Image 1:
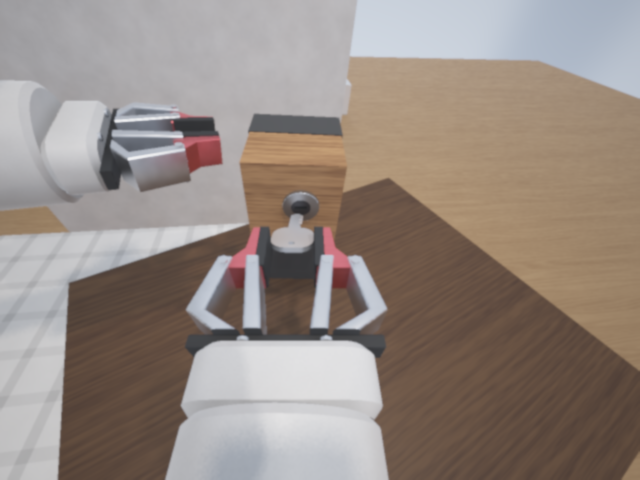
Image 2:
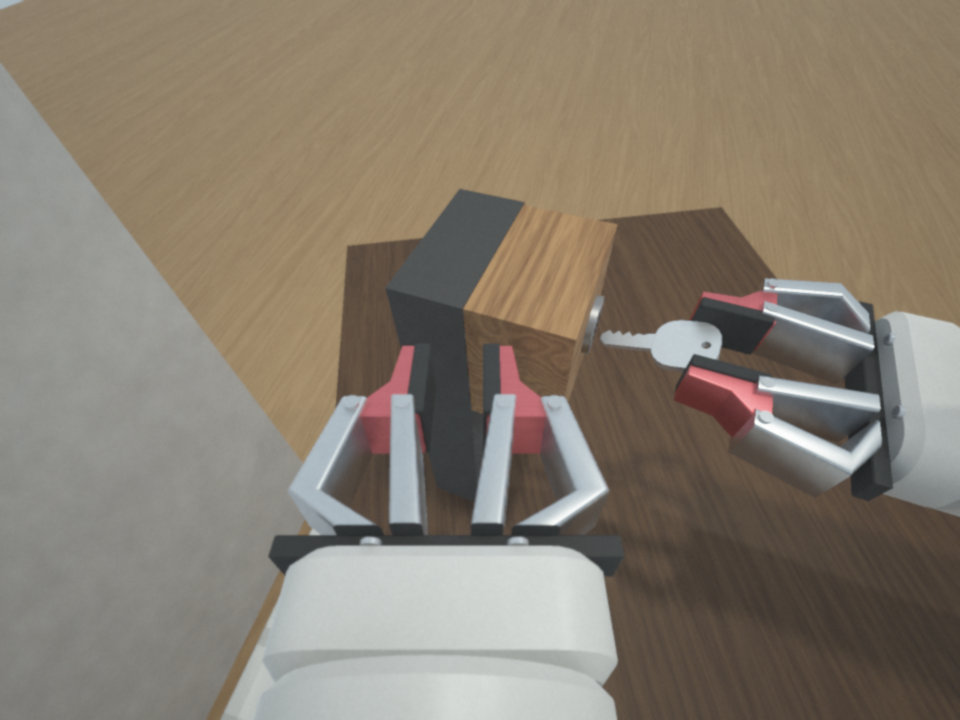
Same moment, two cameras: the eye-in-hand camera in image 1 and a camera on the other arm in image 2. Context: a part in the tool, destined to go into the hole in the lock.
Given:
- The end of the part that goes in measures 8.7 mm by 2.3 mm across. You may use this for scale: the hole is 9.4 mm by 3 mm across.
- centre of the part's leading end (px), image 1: (297, 215)
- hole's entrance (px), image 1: (300, 207)
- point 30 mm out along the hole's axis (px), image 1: (300, 237)
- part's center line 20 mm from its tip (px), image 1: (295, 227)
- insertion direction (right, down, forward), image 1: [0.00, -0.72, 0.69]
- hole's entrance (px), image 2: (596, 325)
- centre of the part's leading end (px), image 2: (601, 337)
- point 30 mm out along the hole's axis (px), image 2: (662, 343)
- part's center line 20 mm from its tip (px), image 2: (645, 342)
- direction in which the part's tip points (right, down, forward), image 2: [-0.85, -0.12, 0.51]
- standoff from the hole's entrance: 3.6 mm
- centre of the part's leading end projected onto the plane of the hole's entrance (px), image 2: (593, 335)
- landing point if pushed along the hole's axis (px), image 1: (297, 212)
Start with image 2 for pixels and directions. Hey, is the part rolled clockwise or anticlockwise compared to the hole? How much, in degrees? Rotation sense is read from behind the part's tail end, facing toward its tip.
3 degrees anticlockwise
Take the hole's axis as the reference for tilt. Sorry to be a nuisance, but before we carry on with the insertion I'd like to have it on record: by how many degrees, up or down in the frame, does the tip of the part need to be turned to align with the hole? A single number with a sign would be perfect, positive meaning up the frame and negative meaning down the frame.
+10°
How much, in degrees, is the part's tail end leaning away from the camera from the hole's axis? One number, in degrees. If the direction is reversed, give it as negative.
-16
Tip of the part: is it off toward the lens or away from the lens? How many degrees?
Away from the lens, 16°
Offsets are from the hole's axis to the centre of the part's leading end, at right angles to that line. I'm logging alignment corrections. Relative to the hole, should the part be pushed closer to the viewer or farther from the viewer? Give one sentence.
It should be pushed closer to the viewer.
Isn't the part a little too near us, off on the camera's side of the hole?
No
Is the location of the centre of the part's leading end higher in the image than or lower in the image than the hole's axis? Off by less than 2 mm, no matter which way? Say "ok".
lower
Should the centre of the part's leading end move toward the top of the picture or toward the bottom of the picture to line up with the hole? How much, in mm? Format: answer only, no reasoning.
4.8 mm up
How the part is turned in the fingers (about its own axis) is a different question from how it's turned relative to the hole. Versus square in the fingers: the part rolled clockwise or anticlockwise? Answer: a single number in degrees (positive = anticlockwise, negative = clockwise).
0
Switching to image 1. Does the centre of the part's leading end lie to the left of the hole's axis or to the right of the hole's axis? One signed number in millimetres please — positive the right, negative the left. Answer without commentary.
-2.4
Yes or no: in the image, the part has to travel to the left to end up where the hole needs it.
No
